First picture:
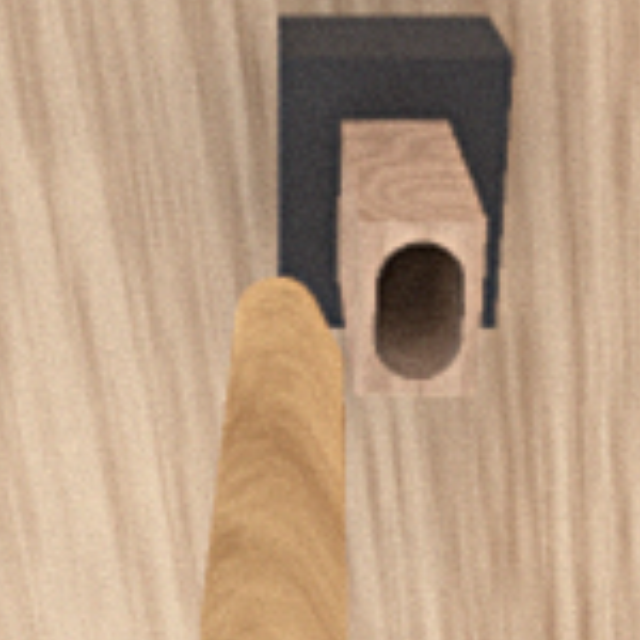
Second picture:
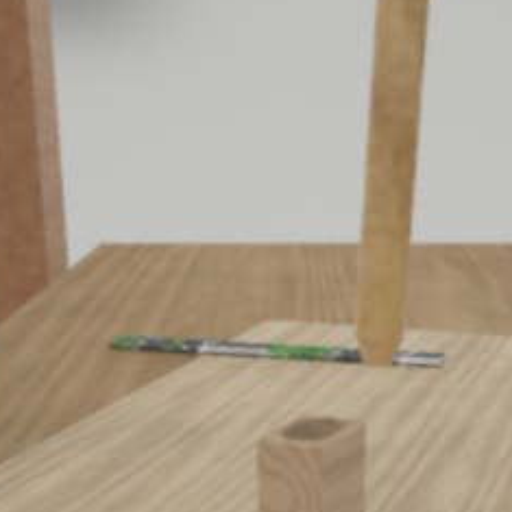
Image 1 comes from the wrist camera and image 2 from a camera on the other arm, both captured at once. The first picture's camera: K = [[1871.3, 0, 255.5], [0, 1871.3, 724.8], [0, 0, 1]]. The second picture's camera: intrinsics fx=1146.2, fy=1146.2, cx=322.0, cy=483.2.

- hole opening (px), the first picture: (419, 311)
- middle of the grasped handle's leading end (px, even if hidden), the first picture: (291, 323)
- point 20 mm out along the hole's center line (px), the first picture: (437, 389)
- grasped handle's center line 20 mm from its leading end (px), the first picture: (286, 423)
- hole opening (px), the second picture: (312, 429)
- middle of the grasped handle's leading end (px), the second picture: (376, 362)
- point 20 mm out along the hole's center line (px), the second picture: (312, 302)
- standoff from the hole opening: 12.6 mm
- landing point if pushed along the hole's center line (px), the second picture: (375, 444)
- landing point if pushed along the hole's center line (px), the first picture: (288, 278)
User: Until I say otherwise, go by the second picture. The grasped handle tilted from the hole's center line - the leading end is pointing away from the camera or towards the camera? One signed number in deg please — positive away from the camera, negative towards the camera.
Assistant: -2
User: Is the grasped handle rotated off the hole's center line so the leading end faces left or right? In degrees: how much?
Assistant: 3 degrees left
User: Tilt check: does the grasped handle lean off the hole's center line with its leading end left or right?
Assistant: left
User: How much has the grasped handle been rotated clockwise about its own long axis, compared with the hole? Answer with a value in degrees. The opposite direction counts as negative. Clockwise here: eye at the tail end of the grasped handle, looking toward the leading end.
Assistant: -28
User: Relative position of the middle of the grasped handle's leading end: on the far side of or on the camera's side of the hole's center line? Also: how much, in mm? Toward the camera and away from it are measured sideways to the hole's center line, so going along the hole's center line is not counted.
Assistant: 7.6 mm to the camera's side
